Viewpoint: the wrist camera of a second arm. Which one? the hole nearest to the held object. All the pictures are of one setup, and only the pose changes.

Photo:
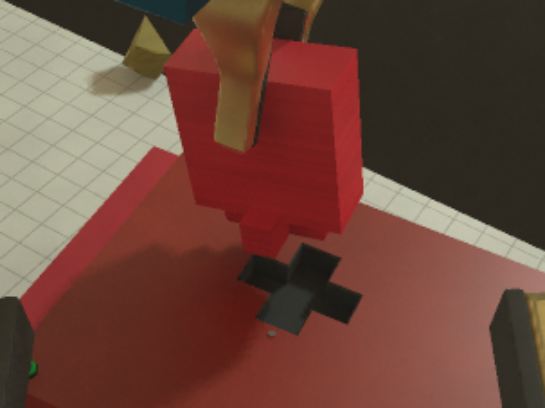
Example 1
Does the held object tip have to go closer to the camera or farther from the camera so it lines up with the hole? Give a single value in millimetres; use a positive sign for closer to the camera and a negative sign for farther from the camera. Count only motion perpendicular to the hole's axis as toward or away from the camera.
12
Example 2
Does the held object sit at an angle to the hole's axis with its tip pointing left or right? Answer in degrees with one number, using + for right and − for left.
14
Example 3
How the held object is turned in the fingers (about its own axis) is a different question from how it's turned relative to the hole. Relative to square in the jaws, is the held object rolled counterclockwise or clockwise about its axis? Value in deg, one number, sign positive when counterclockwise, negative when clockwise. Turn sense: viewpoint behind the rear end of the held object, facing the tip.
-1
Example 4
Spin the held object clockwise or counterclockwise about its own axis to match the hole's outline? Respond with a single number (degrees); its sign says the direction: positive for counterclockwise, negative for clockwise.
0
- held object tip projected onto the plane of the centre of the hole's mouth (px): [275, 251]

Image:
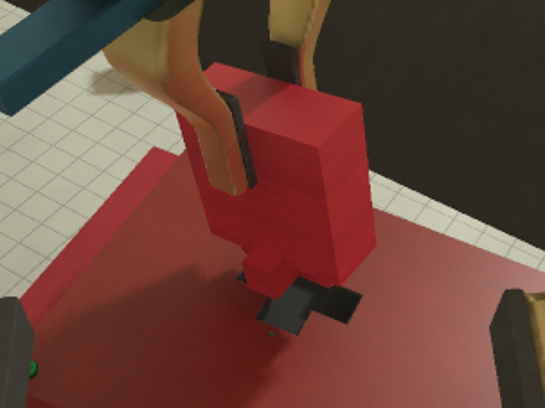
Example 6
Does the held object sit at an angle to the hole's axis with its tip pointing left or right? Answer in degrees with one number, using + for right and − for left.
17
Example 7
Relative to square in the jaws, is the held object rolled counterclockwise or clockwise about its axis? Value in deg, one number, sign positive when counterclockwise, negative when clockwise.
3
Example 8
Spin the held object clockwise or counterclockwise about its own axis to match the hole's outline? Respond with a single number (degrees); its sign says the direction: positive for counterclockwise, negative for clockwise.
13
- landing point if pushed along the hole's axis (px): [290, 285]

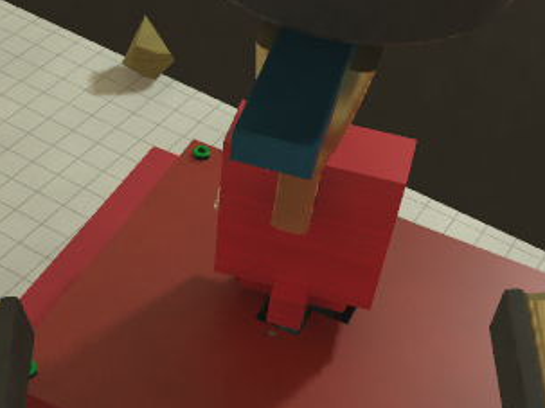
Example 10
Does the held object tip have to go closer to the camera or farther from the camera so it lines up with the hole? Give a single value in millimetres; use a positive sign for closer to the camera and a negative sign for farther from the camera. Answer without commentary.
-2
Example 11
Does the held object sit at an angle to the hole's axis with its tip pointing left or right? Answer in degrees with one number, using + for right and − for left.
1
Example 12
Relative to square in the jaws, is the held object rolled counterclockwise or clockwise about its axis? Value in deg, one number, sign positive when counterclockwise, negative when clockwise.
0
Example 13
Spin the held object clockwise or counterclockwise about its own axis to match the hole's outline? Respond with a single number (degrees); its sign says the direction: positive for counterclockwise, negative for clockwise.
-10
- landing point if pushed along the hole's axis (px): [294, 292]

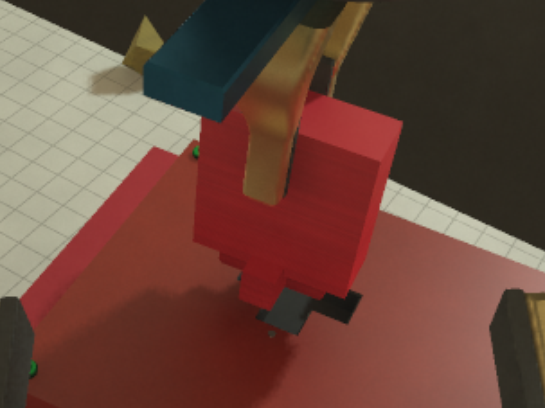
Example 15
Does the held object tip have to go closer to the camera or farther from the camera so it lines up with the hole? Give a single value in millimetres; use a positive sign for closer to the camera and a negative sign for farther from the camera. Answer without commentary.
-4
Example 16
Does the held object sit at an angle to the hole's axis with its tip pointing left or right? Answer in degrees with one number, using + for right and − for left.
1
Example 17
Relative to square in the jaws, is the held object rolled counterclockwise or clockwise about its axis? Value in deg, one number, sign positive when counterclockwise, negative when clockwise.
0
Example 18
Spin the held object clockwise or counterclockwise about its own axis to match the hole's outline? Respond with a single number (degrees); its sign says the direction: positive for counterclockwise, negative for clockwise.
-1
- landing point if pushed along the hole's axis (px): [271, 292]

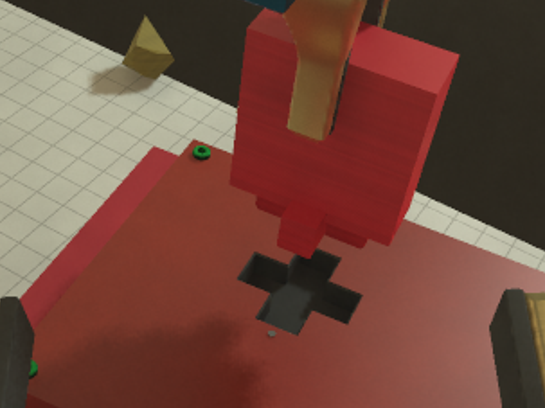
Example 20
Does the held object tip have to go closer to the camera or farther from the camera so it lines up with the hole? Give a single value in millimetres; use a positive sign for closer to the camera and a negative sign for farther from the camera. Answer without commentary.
0
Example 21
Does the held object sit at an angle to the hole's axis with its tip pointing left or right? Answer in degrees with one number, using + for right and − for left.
0
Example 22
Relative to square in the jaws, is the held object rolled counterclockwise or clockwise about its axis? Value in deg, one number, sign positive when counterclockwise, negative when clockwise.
0
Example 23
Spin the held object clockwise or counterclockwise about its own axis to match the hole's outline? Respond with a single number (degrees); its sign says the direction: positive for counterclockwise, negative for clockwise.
0
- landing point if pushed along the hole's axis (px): [299, 287]

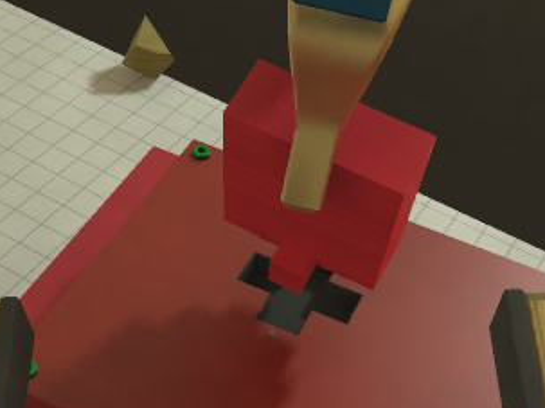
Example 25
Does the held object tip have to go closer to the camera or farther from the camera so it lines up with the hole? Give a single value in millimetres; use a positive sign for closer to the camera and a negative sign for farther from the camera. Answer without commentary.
0
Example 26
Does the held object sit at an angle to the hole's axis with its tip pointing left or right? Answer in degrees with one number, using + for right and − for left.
2
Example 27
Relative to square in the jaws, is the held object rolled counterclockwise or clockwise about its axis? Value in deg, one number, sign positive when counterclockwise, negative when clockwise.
-16
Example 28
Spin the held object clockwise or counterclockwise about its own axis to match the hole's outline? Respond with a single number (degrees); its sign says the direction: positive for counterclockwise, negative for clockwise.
3
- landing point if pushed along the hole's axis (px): [300, 287]

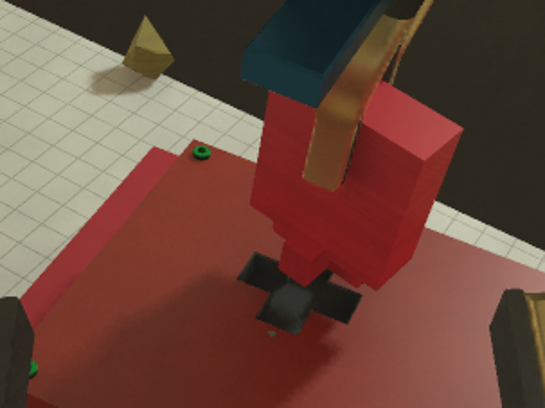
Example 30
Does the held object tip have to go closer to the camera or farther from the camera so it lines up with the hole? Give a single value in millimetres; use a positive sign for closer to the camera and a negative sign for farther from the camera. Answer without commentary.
5
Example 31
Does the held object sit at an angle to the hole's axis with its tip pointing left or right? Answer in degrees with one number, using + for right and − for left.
-2
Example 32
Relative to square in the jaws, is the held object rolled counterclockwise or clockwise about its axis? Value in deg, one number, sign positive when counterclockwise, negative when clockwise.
-15
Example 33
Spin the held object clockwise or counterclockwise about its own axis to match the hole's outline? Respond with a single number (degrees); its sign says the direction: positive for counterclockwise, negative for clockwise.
15
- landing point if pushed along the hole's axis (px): [317, 277]

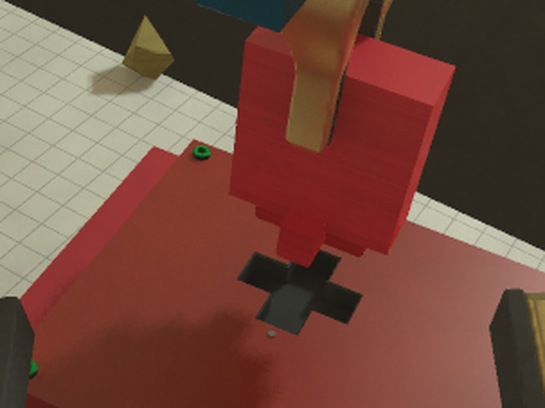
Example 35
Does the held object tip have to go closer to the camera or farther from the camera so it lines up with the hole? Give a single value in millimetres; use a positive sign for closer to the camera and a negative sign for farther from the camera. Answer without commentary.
0
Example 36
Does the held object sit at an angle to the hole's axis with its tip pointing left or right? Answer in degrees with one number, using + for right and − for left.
0
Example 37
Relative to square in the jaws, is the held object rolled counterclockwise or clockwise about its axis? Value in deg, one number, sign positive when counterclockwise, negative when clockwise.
0
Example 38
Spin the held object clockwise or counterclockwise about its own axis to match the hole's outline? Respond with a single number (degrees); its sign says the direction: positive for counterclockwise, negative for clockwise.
0
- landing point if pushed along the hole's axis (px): [300, 287]
